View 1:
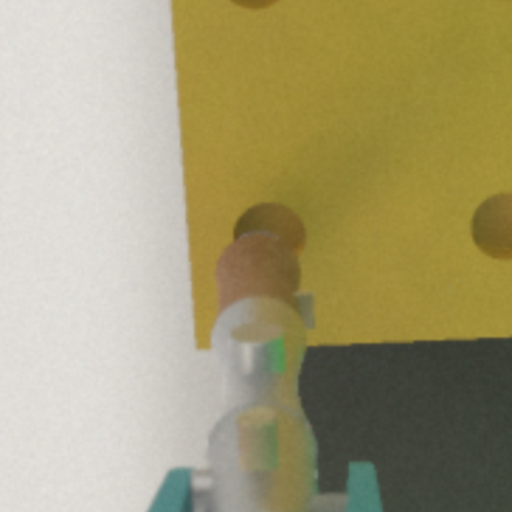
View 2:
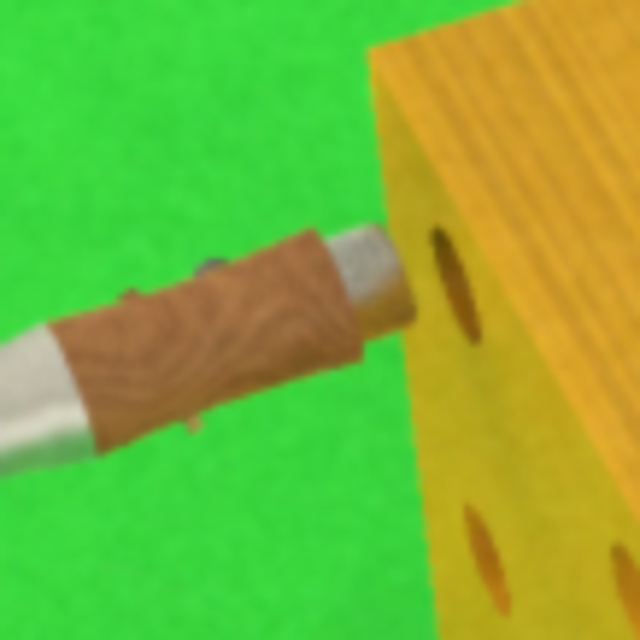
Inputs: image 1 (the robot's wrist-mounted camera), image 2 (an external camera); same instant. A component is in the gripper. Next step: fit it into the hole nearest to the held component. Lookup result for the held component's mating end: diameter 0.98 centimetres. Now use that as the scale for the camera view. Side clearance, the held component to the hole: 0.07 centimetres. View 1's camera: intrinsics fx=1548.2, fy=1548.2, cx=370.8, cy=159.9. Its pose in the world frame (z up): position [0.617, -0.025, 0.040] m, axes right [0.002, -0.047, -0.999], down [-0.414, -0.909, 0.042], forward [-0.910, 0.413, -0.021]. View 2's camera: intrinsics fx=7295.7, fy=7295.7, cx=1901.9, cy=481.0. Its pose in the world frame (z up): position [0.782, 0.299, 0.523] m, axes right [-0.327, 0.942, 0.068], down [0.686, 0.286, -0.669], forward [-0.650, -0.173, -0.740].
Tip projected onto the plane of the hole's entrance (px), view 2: (445, 256)
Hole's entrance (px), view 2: (456, 285)
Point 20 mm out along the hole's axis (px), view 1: (265, 285)
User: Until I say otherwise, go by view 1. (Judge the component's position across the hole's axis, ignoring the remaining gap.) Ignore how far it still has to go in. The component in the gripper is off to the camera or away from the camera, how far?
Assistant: Away from the camera, 2.3 mm.
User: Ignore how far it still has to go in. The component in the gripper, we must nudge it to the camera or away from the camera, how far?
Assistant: To the camera, 2.3 mm.
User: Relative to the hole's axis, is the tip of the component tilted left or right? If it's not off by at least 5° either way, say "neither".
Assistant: neither
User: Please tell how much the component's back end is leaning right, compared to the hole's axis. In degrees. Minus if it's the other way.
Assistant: 2
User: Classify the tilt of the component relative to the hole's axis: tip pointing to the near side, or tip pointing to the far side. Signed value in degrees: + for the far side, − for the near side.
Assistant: 1
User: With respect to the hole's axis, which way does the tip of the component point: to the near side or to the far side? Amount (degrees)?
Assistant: 1° to the far side
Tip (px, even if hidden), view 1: (258, 260)
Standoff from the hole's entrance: 4.6 mm
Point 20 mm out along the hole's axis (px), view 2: (238, 356)
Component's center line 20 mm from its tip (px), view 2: (178, 351)
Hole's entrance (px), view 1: (269, 236)
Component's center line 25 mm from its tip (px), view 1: (259, 325)
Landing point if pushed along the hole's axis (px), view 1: (259, 250)
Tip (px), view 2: (395, 272)
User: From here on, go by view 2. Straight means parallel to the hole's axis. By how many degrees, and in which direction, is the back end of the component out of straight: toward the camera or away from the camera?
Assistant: 2°, away from the camera
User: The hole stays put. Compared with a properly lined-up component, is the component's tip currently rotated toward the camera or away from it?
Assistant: The tip is rotated 2° toward the camera.
